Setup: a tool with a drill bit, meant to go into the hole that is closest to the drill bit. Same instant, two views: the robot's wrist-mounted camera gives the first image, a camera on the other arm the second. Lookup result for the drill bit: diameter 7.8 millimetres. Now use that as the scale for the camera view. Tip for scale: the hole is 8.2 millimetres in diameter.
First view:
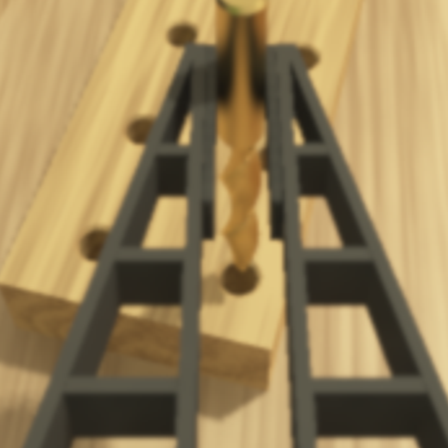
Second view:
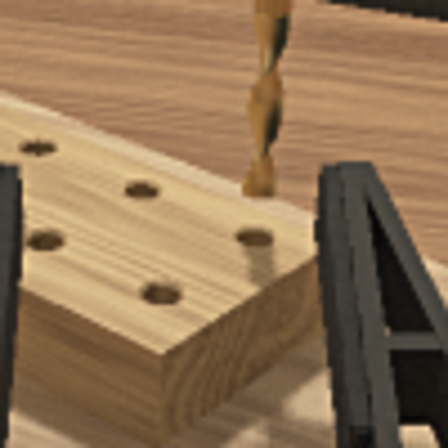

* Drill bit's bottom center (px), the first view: (239, 253)
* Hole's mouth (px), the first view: (239, 276)
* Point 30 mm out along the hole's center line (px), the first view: (239, 200)
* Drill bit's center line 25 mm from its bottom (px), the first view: (240, 185)
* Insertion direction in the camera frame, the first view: [0.00, 0.62, 0.79]
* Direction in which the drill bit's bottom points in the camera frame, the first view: [0.00, 0.62, 0.79]
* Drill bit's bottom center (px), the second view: (258, 195)
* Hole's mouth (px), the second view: (256, 236)
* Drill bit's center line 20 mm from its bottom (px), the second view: (265, 109)
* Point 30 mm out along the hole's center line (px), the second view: (265, 108)
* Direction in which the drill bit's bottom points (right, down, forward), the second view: [-0.03, 0.86, 0.50]
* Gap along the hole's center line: 9.7 mm
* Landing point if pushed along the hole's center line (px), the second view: (255, 235)
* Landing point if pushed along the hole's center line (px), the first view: (239, 276)
